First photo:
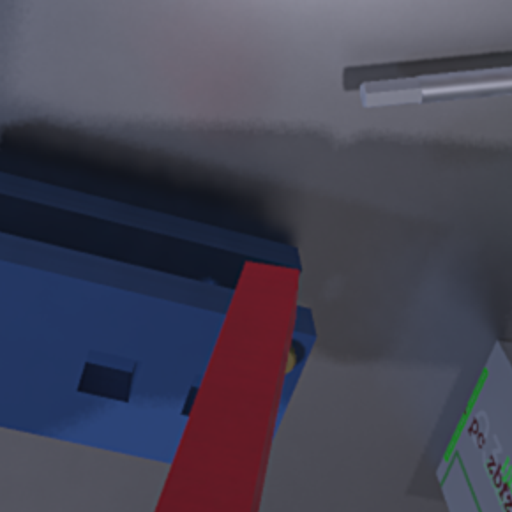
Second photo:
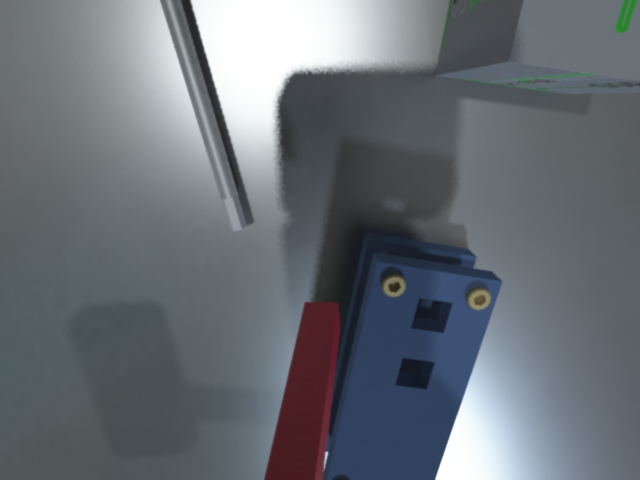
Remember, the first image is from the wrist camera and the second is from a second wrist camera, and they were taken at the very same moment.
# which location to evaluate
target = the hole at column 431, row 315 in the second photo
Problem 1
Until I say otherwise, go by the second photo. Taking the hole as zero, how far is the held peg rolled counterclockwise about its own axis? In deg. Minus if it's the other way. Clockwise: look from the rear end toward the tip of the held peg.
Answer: +14
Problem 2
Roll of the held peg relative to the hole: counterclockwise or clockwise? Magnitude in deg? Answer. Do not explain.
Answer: Counterclockwise, 14 degrees
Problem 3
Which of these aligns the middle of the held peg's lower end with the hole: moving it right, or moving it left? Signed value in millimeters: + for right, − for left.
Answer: +27.1
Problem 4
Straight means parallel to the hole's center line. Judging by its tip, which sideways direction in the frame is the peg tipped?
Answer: Right
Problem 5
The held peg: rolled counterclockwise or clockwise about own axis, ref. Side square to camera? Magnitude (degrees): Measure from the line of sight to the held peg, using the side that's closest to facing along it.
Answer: Counterclockwise, 12 degrees
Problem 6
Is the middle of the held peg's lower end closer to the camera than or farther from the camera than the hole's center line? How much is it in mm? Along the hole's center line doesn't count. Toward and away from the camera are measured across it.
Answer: Closer, 14.2 mm
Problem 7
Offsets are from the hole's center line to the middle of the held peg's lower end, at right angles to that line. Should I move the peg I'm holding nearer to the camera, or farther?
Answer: I should move it farther.
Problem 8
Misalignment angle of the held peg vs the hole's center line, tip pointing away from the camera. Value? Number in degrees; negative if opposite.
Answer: -11
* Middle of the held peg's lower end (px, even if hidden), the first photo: (271, 289)
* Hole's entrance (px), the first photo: (213, 400)
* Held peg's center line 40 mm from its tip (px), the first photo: (220, 475)
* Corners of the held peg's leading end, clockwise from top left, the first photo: (249, 263), (296, 271), (292, 314), (246, 306)
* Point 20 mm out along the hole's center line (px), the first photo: (215, 503)
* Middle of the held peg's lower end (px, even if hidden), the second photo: (322, 313)
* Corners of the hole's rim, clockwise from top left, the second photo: (419, 297), (452, 303), (443, 333), (410, 328)
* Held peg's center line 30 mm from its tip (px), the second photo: (305, 418)
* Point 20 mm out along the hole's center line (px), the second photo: (454, 357)
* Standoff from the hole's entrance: 7.6 mm
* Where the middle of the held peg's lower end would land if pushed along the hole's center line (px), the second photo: (322, 299)
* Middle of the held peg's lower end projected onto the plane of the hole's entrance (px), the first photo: (266, 259)
